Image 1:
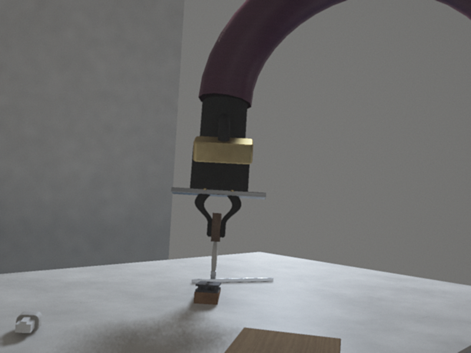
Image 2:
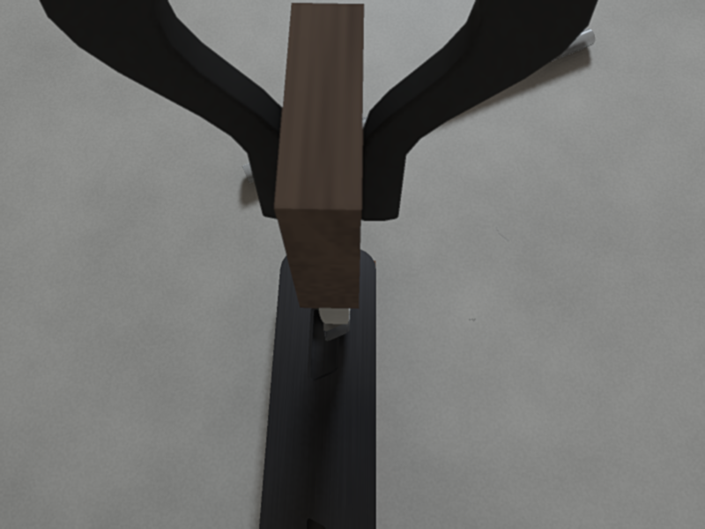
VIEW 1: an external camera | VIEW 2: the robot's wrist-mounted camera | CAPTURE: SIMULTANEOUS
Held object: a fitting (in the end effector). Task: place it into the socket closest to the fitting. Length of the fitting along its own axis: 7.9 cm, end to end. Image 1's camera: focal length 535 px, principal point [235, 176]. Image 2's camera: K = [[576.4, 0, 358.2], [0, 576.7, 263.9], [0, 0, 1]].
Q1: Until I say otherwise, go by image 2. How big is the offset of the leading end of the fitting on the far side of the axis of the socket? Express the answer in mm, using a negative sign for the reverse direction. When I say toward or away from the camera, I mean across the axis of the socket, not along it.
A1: +7.4

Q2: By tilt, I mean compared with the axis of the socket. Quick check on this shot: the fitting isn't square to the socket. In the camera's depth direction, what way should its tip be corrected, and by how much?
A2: Toward the camera, 2°

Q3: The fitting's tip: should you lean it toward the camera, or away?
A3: toward
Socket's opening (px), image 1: [209, 282]
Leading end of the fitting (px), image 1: [213, 278]
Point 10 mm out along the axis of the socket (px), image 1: [210, 273]
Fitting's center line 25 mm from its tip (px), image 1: [214, 257]
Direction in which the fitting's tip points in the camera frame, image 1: [-0.06, 0.99, -0.11]
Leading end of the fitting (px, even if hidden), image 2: [338, 307]
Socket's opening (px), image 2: [324, 342]
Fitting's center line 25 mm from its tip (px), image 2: [335, 267]
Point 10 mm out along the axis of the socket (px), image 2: [322, 329]
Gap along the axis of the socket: 4.3 mm
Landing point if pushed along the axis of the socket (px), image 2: [338, 313]
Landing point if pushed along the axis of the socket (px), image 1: [212, 282]
